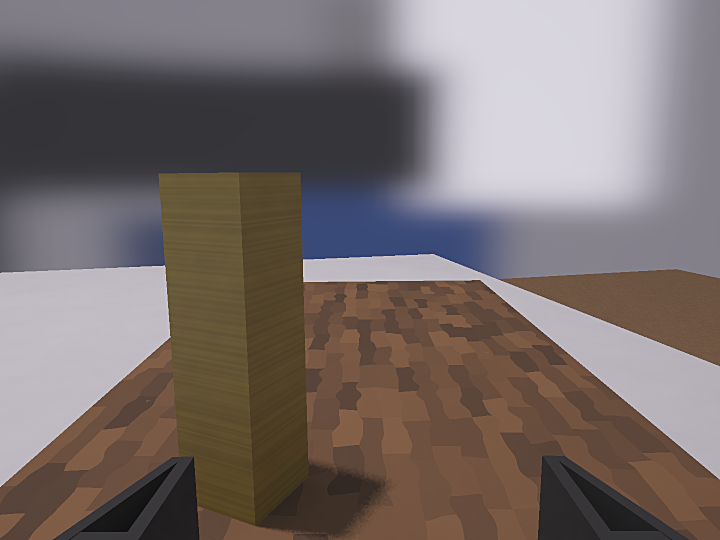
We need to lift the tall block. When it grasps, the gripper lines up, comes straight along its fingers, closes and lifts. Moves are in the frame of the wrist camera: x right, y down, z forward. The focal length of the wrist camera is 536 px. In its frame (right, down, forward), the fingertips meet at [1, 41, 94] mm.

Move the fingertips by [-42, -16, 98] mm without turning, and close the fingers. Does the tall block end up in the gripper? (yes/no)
yes

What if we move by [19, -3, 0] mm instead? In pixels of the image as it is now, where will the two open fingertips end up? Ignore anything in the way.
[303, 482] and [646, 481]

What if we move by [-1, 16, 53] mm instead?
[252, 477] and [471, 477]

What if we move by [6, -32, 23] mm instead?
[255, 311] and [530, 310]
